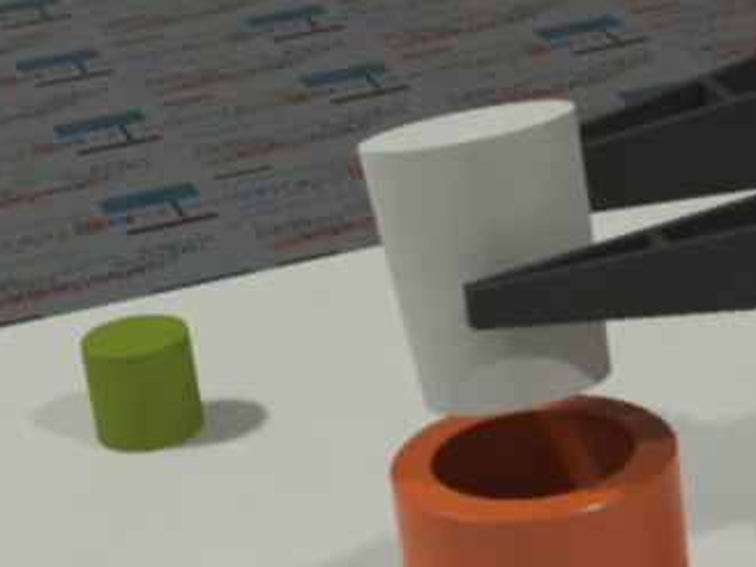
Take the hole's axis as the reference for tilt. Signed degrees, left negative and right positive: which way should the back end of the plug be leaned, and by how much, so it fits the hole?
+4°
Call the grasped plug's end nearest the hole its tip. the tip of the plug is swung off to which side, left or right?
right
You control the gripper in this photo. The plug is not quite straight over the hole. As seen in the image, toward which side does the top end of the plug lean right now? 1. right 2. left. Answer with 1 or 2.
2
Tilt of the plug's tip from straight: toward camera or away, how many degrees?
Toward, 10°
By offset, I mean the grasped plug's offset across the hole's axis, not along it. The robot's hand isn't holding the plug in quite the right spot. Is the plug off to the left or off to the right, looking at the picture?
It's off to the left.
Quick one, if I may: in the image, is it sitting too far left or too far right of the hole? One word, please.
left
